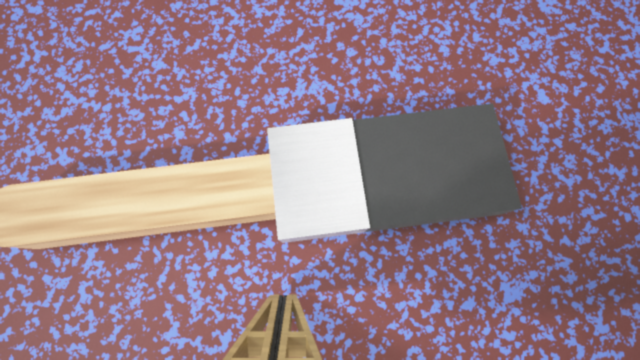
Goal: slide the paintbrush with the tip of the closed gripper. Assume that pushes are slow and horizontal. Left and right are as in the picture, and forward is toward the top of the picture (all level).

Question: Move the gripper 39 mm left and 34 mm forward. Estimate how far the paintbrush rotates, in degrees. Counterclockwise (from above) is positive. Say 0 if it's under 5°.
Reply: -11

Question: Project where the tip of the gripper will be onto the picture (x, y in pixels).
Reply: (161, 185)

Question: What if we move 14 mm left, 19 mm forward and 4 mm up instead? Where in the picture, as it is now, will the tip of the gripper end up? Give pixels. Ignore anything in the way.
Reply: (235, 234)

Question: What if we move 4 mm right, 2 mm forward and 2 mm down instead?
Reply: (296, 293)

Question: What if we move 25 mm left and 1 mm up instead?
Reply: (195, 300)
